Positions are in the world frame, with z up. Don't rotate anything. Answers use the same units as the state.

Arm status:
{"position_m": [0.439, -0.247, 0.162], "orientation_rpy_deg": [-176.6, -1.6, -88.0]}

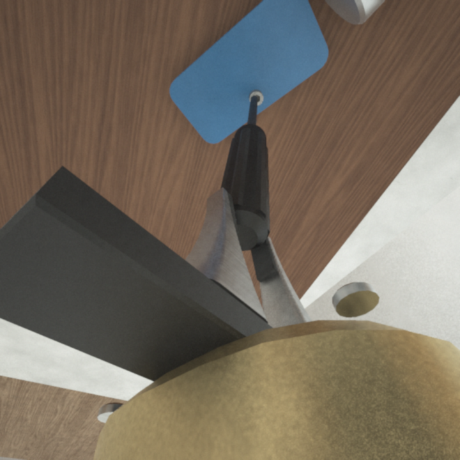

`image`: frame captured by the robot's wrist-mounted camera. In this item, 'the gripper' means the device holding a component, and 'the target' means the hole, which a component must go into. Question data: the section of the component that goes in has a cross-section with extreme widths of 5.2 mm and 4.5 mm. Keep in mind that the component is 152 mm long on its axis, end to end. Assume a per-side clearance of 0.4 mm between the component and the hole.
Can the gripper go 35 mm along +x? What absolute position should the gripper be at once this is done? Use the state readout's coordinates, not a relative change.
[0.474, -0.247, 0.162]
